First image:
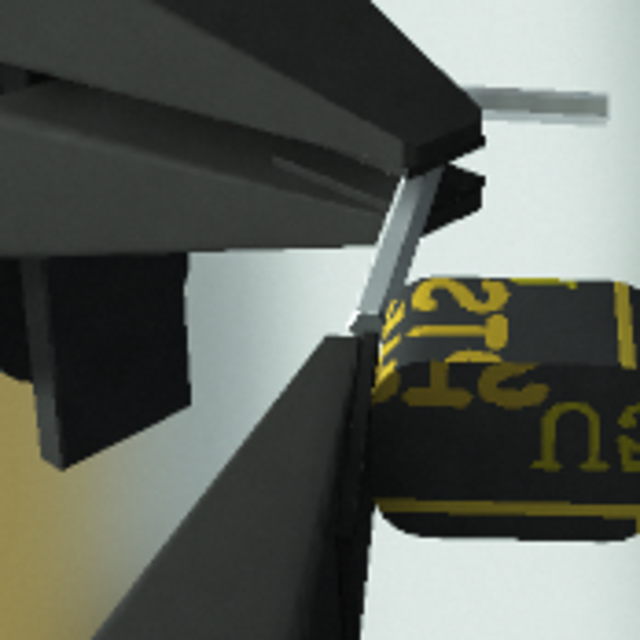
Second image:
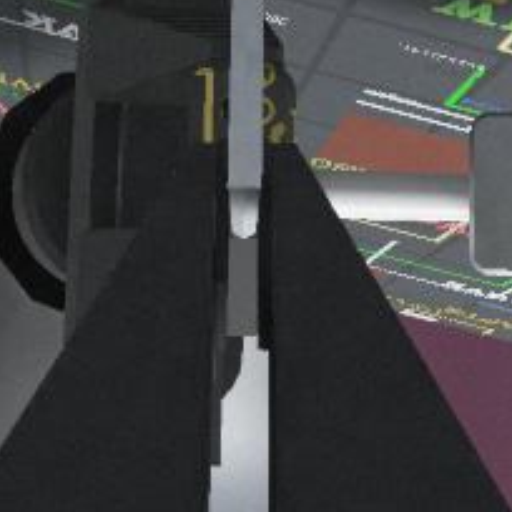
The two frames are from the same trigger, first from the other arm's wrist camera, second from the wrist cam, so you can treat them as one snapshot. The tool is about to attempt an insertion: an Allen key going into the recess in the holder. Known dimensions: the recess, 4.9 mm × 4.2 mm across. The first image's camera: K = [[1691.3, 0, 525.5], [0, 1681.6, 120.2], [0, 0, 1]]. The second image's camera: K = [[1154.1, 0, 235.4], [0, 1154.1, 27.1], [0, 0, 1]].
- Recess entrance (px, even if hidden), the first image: (570, 366)
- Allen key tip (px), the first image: (367, 328)
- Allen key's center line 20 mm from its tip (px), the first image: (401, 232)
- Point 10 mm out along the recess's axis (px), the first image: (568, 312)
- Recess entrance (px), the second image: (234, 108)
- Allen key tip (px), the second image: (243, 225)
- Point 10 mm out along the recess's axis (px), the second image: (234, 100)
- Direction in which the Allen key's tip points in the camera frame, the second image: [0.00, 0.27, 0.96]
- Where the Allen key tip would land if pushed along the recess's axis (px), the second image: (243, 226)
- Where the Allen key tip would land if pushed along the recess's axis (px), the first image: (364, 344)
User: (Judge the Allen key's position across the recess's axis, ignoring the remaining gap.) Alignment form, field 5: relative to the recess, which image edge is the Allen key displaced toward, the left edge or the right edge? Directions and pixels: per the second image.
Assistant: Right edge
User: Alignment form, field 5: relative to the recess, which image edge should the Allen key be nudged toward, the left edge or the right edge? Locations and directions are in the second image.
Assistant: Left edge
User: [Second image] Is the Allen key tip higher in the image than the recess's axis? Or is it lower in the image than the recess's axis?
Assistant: Lower
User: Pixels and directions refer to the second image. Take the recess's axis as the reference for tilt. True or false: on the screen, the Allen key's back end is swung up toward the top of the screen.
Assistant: True
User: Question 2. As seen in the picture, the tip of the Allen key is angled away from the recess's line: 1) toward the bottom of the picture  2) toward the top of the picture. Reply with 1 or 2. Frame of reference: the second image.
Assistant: 1
